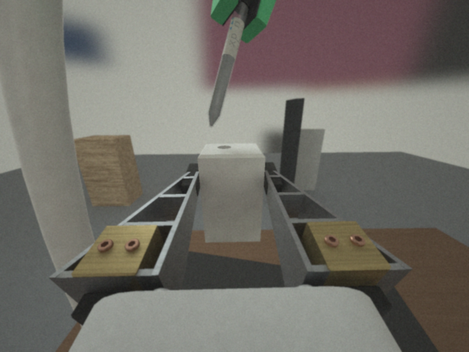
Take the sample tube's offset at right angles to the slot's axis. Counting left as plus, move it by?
-8 mm
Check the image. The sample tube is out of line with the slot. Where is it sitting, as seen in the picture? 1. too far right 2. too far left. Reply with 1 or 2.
2
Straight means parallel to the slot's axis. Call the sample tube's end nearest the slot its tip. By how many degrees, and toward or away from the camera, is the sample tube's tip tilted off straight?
19 degrees, toward the camera.
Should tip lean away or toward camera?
away
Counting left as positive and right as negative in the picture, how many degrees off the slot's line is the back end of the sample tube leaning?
-17°
